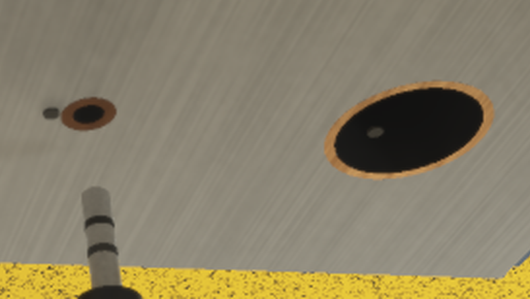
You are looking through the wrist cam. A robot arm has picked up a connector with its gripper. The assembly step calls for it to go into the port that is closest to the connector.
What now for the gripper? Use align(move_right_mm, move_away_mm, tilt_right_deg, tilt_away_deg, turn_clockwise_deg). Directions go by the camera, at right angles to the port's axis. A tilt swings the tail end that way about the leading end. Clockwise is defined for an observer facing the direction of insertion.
align(1.0, -5.8, 3, 3, 0)
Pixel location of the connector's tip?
[95, 191]
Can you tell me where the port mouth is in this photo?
[88, 114]
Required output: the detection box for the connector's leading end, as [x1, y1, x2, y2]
[85, 186, 105, 197]
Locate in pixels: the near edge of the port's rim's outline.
[86, 105]
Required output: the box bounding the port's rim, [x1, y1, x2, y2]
[72, 104, 104, 123]
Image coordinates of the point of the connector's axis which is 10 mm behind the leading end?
[104, 269]
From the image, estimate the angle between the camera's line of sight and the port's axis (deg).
56.7
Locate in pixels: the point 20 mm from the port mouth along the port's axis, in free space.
[118, 270]
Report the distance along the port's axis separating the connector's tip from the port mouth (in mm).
7.0
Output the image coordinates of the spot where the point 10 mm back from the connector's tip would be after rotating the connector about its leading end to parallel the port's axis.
[109, 270]
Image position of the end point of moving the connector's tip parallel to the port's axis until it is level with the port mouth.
[85, 141]
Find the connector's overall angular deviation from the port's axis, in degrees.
4.1
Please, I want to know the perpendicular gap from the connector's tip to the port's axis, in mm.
5.9
